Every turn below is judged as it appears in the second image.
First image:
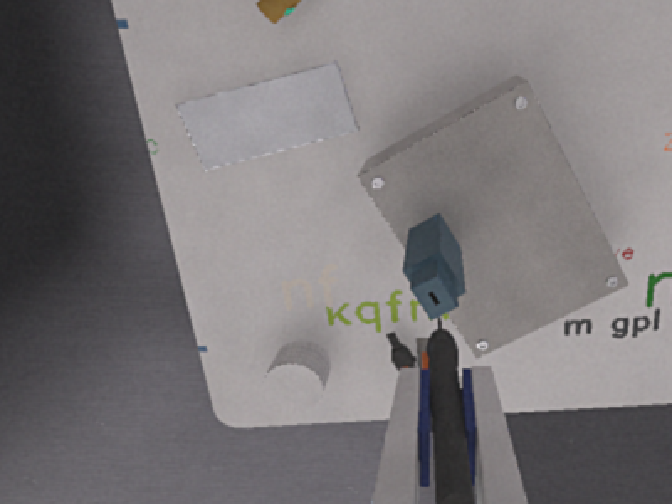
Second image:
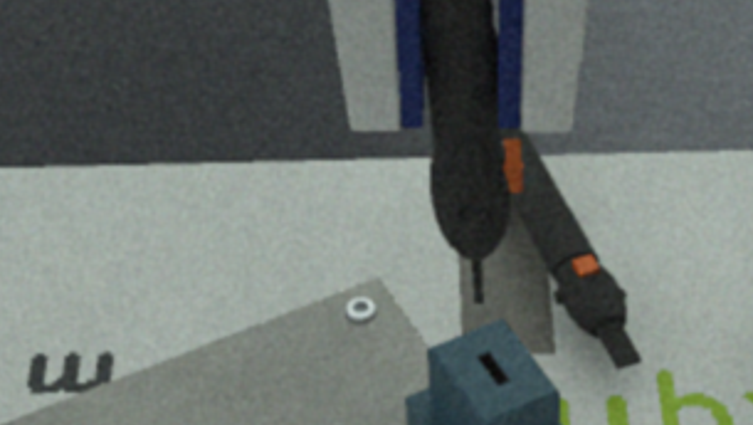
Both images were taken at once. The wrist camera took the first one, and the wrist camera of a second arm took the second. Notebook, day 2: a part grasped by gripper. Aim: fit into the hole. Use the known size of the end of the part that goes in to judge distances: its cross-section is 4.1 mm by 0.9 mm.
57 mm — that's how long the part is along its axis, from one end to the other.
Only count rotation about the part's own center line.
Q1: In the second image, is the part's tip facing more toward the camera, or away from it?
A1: Away
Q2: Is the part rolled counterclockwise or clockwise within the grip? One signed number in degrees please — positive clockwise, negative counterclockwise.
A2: -1
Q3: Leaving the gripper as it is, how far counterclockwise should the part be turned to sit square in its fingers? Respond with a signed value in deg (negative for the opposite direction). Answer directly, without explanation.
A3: -1
